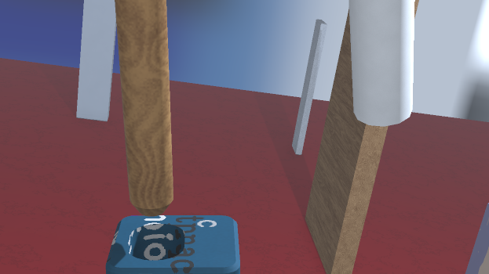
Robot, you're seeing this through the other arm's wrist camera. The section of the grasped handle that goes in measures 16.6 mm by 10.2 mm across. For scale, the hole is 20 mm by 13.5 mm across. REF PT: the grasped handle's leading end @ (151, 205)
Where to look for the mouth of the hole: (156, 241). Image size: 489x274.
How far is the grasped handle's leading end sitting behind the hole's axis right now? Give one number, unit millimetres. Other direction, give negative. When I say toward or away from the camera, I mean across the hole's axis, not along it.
3

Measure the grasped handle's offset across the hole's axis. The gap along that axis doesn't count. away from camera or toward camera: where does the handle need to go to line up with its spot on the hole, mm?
toward camera, 3 mm

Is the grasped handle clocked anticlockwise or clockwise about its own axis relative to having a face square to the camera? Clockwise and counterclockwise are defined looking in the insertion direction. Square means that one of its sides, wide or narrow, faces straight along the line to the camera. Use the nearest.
anticlockwise

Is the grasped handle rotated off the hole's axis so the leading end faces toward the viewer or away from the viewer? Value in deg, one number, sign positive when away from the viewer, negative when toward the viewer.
7

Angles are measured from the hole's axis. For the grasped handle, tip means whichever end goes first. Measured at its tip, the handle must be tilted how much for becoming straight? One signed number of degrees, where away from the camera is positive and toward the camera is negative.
-7°

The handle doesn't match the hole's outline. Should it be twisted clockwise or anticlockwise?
clockwise

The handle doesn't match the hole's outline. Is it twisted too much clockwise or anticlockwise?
anticlockwise

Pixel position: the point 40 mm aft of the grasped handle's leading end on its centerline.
(142, 43)

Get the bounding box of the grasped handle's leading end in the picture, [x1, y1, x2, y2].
[138, 195, 164, 216]

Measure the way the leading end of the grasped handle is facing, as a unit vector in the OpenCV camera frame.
[-0.01, 0.86, 0.51]

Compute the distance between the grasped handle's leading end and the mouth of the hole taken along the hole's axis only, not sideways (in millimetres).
8 mm

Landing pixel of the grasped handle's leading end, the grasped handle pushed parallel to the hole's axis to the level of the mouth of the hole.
(152, 236)

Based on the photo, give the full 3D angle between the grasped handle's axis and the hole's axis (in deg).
7 degrees
